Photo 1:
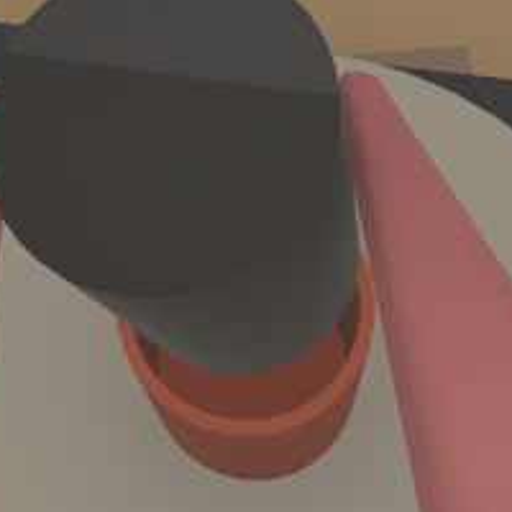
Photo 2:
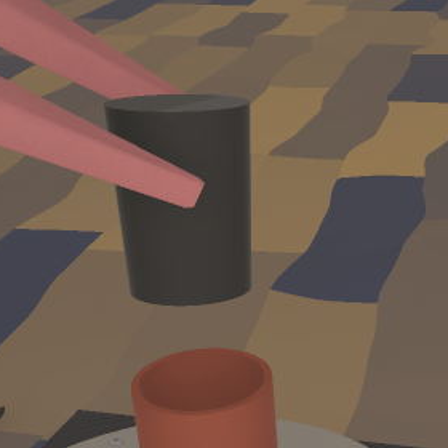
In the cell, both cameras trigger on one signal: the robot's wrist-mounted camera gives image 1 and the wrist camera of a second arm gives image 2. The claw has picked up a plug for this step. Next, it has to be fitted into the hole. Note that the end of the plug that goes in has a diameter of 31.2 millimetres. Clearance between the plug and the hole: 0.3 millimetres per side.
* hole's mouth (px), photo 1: (243,298)
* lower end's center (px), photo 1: (237,248)
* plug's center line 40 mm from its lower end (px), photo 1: (167,131)
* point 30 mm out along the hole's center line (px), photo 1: (236,236)
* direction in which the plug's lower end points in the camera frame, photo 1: [0.24, 0.47, 0.85]
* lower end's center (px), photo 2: (191,288)
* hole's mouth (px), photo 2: (202,379)
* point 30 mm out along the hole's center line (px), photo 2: (190,272)
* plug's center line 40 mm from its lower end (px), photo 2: (179,123)
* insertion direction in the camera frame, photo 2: [-0.01, 0.88, 0.47]
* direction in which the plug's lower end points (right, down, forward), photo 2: [-0.01, 0.94, 0.35]
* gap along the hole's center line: 25.8 mm
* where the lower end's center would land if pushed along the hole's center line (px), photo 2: (201,379)
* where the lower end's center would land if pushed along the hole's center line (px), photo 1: (243,300)
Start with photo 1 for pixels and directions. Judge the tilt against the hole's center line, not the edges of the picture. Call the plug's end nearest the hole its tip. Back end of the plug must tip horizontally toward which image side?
Right
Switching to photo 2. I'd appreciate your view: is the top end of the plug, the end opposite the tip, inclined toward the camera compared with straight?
No
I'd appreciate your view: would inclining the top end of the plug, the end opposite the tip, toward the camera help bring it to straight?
Yes
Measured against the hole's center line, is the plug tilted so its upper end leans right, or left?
right
